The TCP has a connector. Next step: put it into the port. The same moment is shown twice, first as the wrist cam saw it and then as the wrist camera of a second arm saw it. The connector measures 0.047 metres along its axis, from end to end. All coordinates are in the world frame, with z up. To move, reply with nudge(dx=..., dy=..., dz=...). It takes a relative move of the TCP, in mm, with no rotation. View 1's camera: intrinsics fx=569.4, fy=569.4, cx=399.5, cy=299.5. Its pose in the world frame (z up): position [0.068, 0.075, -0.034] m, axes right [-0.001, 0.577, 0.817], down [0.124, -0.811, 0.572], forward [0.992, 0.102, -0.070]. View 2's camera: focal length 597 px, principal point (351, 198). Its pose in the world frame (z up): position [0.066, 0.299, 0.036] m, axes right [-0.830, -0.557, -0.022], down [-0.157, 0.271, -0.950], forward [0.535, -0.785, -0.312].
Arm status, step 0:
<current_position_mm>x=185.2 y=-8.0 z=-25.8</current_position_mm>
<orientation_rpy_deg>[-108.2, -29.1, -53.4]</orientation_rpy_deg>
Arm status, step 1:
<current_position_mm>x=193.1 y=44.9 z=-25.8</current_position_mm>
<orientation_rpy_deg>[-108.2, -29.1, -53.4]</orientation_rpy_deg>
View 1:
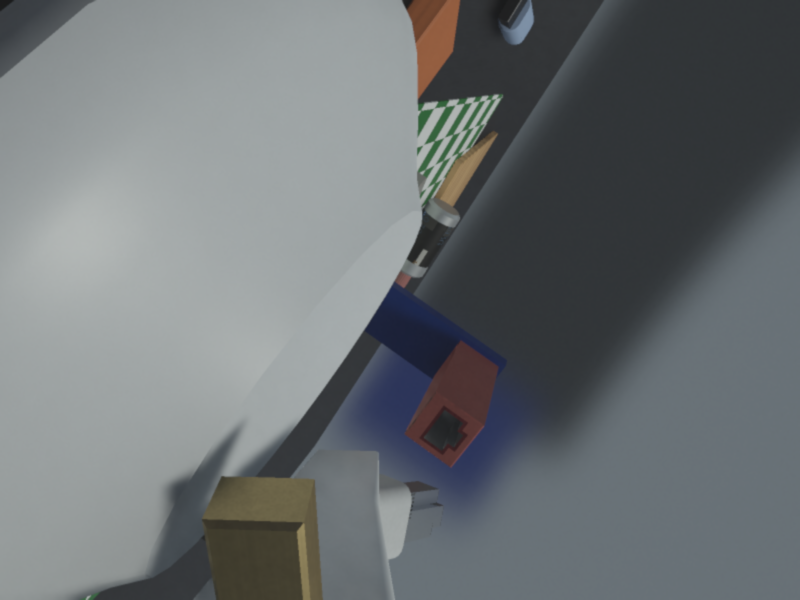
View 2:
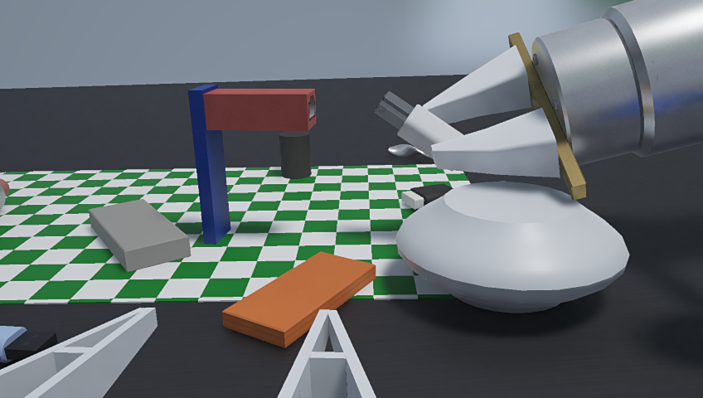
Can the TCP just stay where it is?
nudge(dx=0.0, dy=0.0, dz=0.0)
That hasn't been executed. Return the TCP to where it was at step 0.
nudge(dx=-7.9, dy=-52.9, dz=0.0)
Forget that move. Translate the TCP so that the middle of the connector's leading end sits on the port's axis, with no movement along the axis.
nudge(dx=-1.2, dy=2.6, dz=-3.5)
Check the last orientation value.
[-108.2, -29.1, -53.4]
